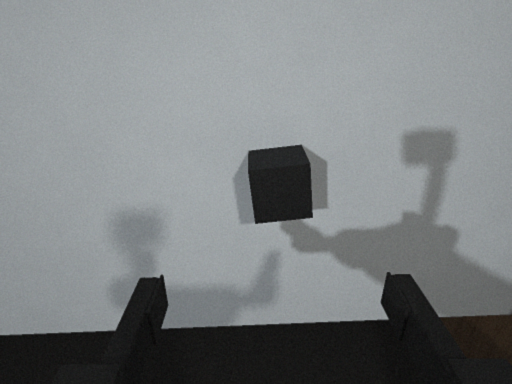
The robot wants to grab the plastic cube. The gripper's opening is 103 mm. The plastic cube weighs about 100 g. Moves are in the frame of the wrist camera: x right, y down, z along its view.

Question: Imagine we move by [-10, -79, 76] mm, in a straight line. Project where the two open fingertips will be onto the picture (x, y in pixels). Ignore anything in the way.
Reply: [182, 146] and [327, 145]

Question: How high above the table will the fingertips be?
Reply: 58 mm

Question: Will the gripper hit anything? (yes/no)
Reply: no

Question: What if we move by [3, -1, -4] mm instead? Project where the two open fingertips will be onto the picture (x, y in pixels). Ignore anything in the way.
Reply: [170, 291] and [394, 288]

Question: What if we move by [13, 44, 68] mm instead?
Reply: [213, 324] and [363, 322]

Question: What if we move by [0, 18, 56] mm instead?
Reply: [190, 291] and [349, 289]

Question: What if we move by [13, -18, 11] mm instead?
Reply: [198, 248] and [400, 246]
